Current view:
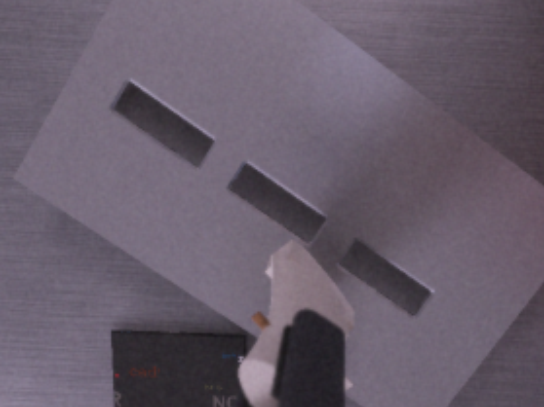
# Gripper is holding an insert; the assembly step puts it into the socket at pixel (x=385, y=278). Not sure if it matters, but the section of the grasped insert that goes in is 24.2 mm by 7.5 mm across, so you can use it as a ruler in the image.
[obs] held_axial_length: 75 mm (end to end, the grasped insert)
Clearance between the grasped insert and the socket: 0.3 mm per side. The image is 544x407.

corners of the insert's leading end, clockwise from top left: [294, 257], [305, 248], [333, 281], [323, 289]

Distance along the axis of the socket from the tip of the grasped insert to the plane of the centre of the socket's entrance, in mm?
Can't tell exactly from nearly end-on: roughly 0 to 5 mm. A look from the side would help.
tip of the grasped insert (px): [314, 269]
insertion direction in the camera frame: [-0.01, -0.28, 0.96]

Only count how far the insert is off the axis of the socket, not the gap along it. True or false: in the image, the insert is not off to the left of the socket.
False
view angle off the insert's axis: 20°

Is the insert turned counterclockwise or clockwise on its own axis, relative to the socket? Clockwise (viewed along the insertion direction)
clockwise

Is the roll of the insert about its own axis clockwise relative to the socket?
yes
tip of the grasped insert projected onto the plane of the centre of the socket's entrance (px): [314, 268]

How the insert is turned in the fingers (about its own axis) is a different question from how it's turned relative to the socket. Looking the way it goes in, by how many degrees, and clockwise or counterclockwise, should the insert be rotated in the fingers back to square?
It should be rotated 16° counterclockwise back to square.

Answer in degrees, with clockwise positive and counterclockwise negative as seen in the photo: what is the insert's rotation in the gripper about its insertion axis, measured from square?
+16°

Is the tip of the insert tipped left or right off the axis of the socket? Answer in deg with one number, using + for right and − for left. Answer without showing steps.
2

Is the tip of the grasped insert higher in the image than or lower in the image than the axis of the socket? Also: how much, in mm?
higher, 3 mm

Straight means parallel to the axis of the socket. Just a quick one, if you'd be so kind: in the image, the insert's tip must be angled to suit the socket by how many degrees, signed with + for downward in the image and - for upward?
+11°

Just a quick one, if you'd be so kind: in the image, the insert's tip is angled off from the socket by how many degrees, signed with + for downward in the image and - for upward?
-11°
